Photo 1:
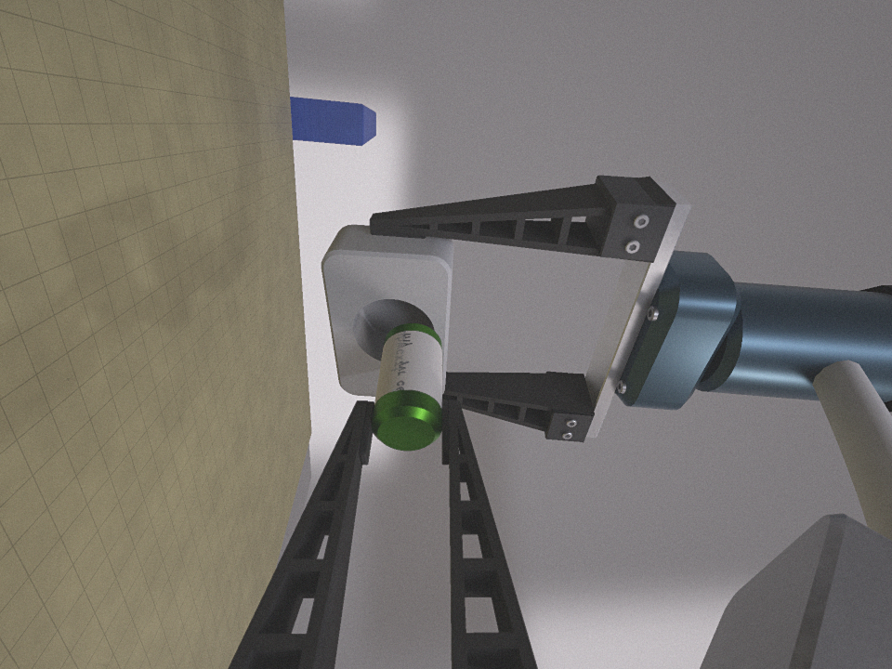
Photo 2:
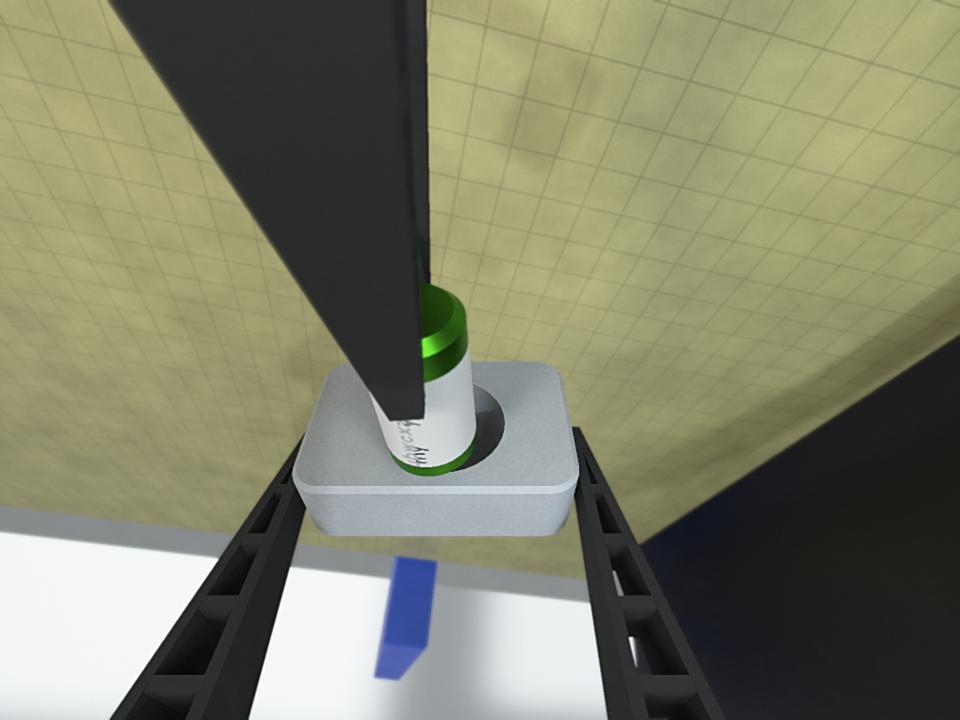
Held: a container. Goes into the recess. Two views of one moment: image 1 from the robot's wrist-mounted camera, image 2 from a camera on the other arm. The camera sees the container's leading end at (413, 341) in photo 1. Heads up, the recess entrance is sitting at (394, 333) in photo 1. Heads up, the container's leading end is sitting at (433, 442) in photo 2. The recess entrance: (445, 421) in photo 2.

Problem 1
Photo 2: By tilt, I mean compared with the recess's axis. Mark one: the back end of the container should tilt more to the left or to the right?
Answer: right

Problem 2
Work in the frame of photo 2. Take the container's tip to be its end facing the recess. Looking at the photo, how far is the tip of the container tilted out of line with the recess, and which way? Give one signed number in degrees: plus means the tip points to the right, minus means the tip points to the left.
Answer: 3°

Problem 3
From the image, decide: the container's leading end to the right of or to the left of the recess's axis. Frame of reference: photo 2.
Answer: left

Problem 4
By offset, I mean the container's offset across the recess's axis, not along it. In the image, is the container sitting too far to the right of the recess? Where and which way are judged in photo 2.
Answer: No

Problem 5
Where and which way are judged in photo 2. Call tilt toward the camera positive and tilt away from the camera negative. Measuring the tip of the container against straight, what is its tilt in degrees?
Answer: -3°

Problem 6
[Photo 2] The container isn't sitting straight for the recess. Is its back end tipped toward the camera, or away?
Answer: Toward

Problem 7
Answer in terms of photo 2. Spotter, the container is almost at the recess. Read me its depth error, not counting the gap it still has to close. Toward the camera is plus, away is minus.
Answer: +6.6 mm

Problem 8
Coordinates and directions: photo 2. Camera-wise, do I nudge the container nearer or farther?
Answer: farther
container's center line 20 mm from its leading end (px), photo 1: (410, 383)
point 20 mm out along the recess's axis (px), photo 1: (385, 372)
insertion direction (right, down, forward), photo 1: [0.05, -0.61, 0.79]
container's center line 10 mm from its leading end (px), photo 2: (428, 416)
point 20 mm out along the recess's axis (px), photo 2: (441, 362)
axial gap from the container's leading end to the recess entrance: 1.0 mm
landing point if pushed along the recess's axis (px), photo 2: (434, 444)
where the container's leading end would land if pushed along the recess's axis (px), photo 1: (413, 340)
